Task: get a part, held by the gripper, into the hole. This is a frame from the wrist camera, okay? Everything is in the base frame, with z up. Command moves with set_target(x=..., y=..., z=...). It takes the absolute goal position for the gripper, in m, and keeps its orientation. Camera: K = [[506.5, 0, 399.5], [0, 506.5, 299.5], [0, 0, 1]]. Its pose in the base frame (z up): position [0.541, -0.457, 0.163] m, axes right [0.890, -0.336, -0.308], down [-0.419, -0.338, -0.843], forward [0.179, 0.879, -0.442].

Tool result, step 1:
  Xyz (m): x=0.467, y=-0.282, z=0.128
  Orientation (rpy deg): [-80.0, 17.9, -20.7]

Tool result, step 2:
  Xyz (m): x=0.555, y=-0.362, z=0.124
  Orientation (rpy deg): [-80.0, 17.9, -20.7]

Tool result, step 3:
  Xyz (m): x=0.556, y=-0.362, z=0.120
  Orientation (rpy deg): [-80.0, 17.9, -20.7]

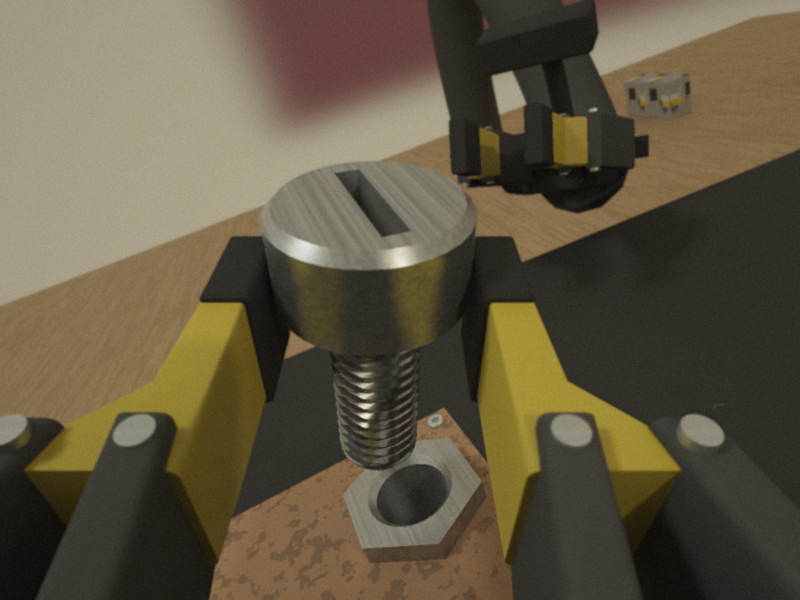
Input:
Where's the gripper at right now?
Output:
x=0.556, y=-0.362, z=0.120
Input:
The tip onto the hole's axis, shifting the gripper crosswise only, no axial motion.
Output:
set_target(x=0.558, y=-0.357, z=0.120)
